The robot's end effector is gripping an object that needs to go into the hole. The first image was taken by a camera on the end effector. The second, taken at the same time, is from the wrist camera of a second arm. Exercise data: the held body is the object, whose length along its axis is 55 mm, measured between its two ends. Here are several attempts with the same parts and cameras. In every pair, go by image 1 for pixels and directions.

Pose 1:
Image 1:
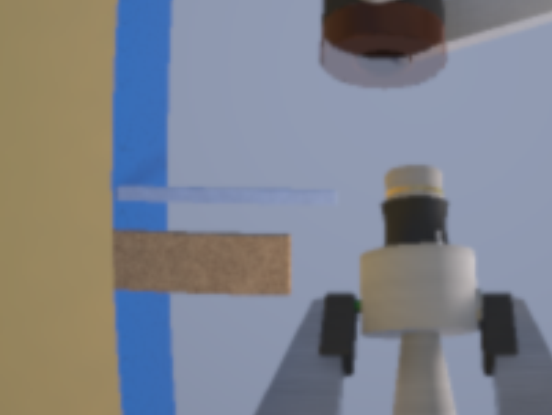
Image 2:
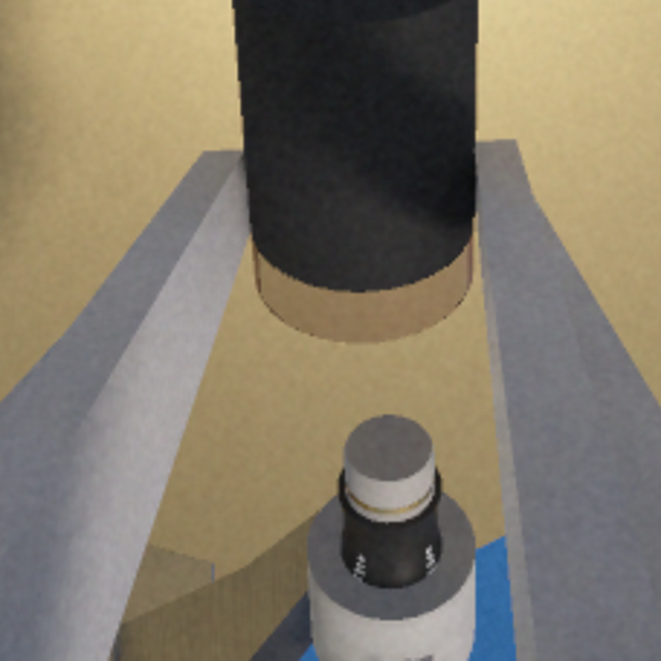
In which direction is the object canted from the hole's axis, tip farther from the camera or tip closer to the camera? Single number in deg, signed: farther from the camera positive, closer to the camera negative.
0.1
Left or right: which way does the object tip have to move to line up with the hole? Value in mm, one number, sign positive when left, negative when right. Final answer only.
6.0
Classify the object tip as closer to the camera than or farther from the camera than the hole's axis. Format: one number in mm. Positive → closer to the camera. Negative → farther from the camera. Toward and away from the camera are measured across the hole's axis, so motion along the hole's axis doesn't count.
-1.7

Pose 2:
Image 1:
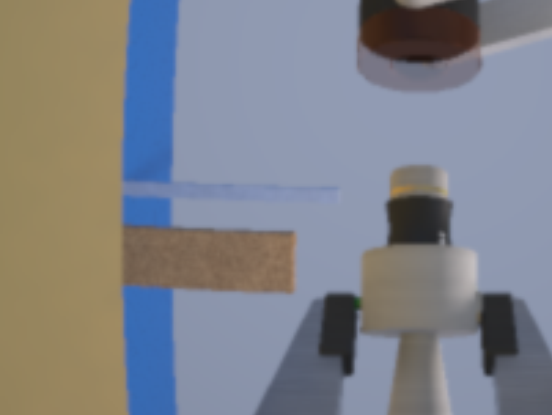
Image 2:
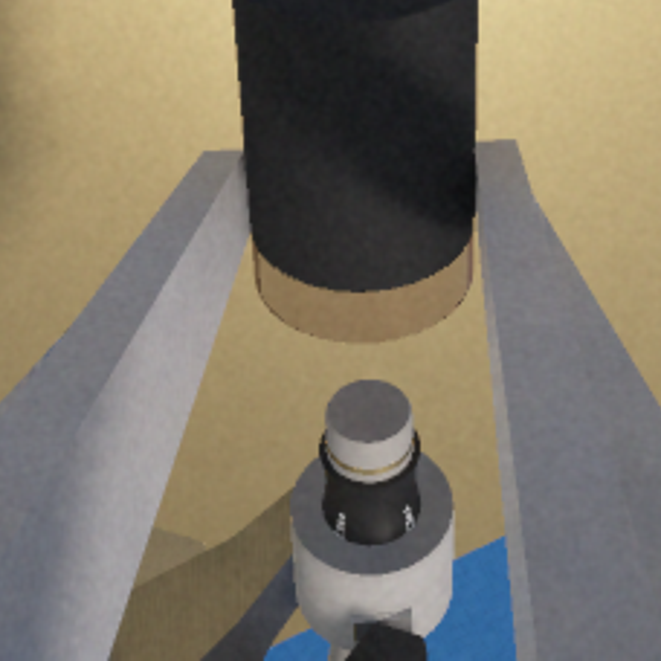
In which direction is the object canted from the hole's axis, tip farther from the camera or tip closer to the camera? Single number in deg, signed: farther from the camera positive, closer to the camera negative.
0.0
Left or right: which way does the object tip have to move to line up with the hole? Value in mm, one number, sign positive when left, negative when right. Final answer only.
0.0
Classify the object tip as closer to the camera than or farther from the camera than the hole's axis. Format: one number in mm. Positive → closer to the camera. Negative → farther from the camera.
0.0

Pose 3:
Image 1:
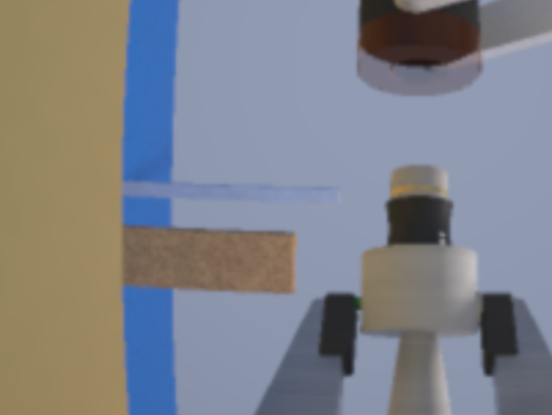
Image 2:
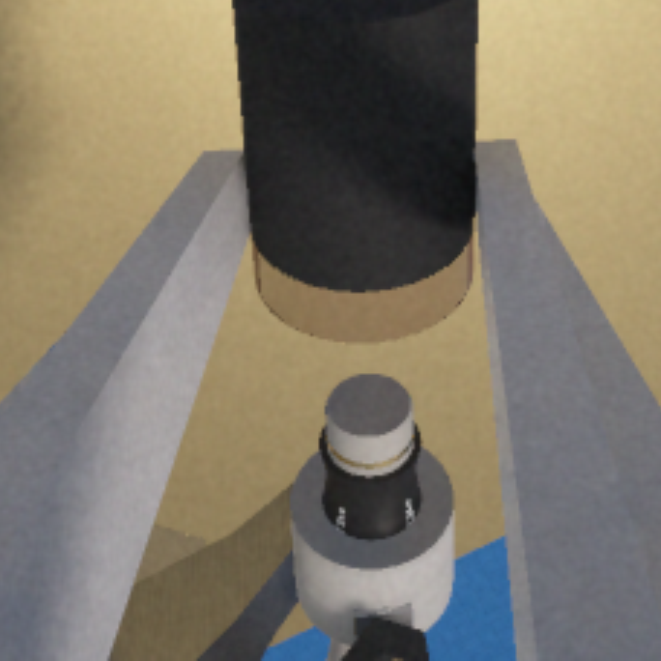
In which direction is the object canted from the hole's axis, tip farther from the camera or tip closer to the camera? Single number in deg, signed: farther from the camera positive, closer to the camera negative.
0.0
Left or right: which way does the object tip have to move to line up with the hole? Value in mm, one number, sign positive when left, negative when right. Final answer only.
0.0
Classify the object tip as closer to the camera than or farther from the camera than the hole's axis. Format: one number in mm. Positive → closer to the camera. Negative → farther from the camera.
-0.1

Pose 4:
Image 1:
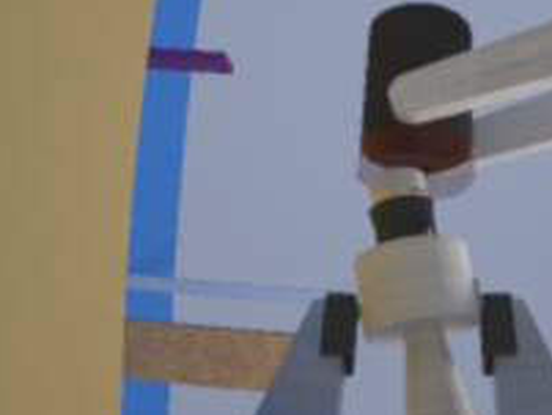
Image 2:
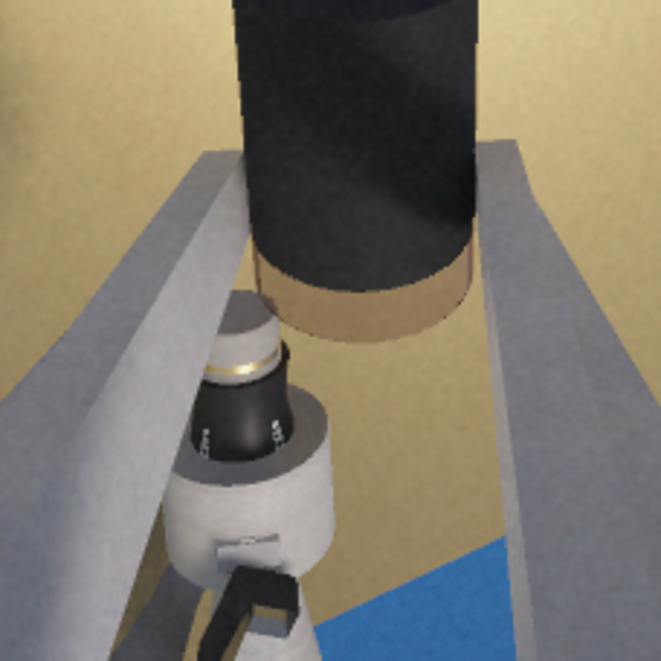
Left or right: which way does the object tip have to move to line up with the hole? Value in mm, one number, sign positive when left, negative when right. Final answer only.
-4.0
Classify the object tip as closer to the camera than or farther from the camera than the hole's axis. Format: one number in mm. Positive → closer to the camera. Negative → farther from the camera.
16.0
